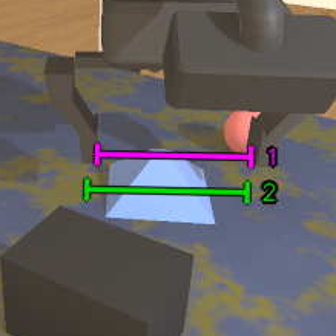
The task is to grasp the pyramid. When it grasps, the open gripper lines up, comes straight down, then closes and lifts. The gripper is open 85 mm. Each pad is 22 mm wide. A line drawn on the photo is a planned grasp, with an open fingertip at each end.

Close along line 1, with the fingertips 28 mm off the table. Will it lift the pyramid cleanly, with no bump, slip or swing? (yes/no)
no
